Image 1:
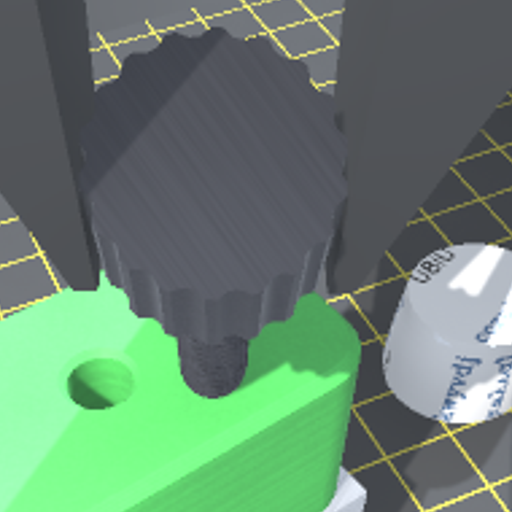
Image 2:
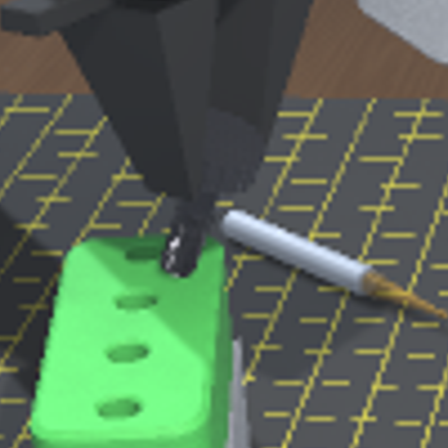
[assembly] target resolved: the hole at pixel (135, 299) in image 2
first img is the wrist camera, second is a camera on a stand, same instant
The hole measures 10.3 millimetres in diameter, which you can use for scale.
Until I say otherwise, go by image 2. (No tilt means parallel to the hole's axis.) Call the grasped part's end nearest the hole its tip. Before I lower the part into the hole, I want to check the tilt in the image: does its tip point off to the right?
No
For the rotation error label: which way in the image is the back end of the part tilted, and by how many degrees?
Right, 19°
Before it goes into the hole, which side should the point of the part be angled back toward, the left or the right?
It should be angled back toward the right.
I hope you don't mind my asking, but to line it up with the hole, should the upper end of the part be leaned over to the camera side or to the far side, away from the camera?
Far side
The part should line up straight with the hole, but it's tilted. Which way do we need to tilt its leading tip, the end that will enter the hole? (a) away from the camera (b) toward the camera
b
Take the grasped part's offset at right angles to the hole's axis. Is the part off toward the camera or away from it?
away
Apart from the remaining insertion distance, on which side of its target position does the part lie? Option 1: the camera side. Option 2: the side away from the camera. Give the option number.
2
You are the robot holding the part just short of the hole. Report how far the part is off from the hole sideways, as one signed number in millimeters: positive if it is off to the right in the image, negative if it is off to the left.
+11.6 mm
